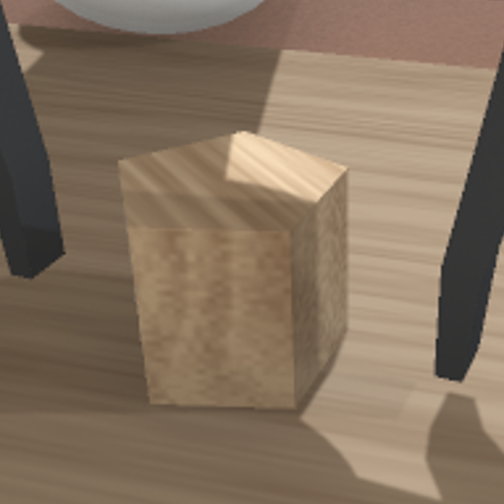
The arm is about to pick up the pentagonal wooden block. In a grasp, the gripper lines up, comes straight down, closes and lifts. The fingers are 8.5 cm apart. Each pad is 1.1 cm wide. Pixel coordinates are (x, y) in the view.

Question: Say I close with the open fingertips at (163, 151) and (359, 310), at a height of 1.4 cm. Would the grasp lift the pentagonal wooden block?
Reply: No.
